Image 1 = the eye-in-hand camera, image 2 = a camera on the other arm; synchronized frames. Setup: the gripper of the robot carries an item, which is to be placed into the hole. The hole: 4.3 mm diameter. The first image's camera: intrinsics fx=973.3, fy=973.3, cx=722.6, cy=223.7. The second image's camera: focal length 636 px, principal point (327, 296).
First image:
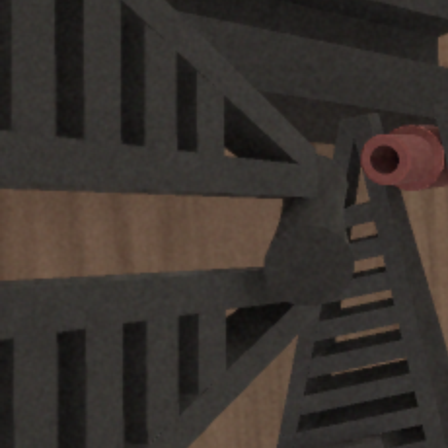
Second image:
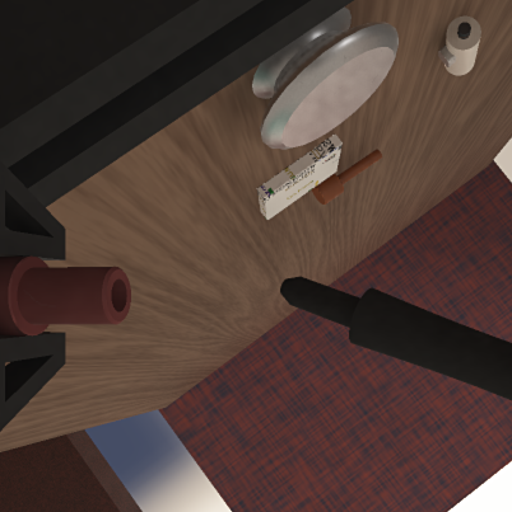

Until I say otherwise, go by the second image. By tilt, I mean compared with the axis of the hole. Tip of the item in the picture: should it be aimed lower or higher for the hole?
lower

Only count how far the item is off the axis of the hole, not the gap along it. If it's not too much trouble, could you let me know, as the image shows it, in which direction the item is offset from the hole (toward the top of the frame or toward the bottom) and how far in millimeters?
Toward the top of the frame, 1.0 mm

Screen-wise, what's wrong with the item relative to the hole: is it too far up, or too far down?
It's too far up on the screen.

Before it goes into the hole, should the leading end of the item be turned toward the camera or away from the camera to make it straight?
toward
